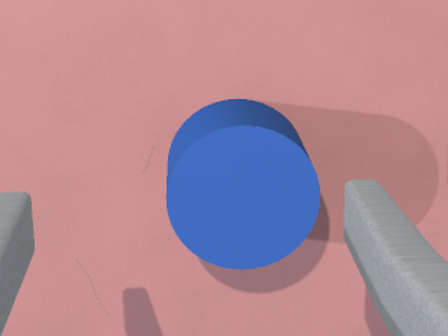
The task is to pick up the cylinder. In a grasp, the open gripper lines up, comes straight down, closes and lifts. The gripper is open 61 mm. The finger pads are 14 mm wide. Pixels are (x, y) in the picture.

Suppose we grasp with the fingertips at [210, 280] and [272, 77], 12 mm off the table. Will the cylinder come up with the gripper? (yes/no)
yes
